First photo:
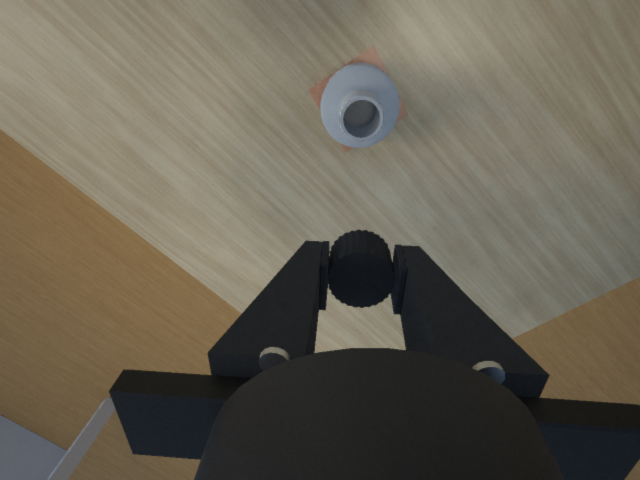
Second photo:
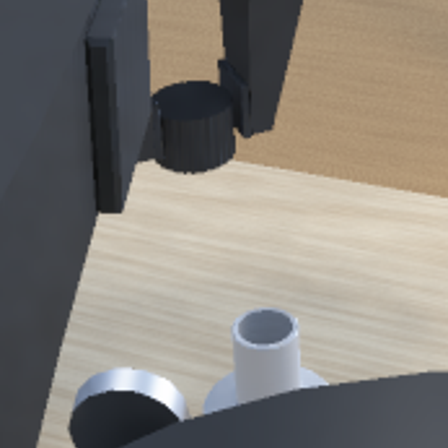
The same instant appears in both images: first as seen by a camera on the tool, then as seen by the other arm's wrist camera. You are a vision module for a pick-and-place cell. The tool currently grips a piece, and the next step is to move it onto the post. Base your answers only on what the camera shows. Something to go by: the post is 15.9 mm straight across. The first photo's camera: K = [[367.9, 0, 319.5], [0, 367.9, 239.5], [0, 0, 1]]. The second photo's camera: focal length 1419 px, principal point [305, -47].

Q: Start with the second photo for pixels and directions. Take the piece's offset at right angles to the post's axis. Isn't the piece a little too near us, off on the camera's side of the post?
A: No
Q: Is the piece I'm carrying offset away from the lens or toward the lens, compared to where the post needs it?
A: It's offset away from the lens.
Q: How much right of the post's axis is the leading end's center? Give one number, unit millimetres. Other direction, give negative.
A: -14.4
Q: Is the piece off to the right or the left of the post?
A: It's off to the left.
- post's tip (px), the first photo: [361, 119]
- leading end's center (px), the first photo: [359, 256]
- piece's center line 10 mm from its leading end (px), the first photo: [360, 272]
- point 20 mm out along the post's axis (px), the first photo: [363, 131]
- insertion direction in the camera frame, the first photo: [0.07, -0.48, 0.88]
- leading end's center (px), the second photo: [194, 151]
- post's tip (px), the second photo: [265, 327]
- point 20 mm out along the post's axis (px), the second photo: [261, 255]
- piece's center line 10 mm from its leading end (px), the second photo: [191, 117]
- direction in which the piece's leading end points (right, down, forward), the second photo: [0.03, 0.92, 0.39]
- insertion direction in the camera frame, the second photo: [0.03, 0.92, 0.39]
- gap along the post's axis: 26.1 mm
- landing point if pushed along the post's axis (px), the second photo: [200, 239]
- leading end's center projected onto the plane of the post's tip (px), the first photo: [357, 223]
